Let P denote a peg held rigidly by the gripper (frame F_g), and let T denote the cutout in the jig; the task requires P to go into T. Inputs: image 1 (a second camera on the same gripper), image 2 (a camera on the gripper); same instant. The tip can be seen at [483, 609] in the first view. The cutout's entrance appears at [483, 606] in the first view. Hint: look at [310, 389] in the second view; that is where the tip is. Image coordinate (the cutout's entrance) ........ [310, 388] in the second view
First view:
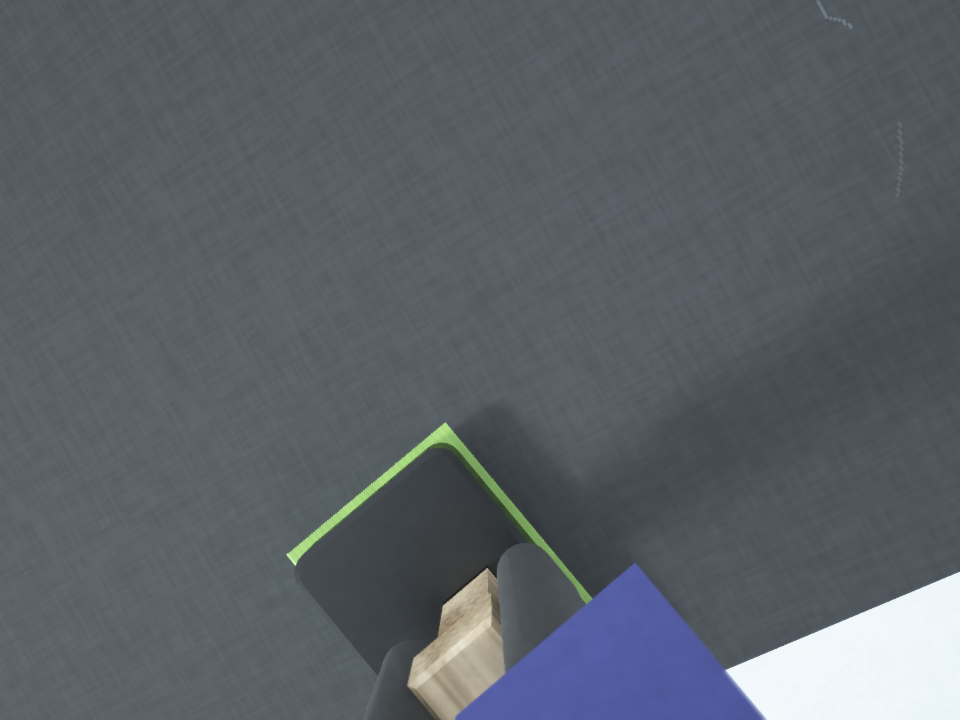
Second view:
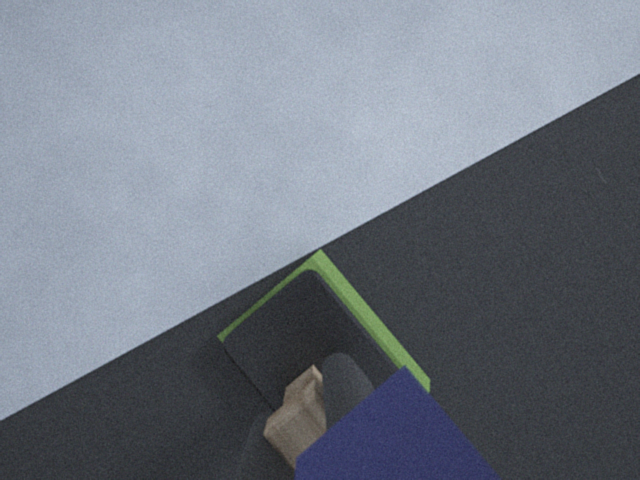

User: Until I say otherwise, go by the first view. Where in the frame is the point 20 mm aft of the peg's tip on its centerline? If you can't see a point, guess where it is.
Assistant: [484, 645]

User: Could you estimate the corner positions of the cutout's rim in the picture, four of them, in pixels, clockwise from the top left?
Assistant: [442, 603], [487, 565], [524, 610], [480, 648]

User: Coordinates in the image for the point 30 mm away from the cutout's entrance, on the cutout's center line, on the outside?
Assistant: [484, 663]

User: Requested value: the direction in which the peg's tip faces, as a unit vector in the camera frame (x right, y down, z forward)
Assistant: [-0.01, 0.04, 1.00]

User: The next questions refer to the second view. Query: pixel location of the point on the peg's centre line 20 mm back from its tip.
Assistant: [310, 411]

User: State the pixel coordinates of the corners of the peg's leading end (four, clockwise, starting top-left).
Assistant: [286, 387], [313, 364], [335, 391], [308, 414]

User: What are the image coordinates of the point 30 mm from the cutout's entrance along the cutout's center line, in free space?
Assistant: [310, 421]

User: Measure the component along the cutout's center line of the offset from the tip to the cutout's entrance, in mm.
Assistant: 2

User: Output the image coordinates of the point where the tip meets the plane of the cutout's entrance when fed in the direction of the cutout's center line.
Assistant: [310, 388]

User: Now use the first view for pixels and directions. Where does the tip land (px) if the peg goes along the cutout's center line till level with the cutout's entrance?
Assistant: [483, 606]

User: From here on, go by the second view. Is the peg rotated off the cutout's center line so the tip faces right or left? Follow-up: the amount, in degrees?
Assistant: 0 degrees

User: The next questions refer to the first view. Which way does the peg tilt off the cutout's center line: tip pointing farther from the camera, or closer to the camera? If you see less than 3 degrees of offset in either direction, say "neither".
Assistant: neither
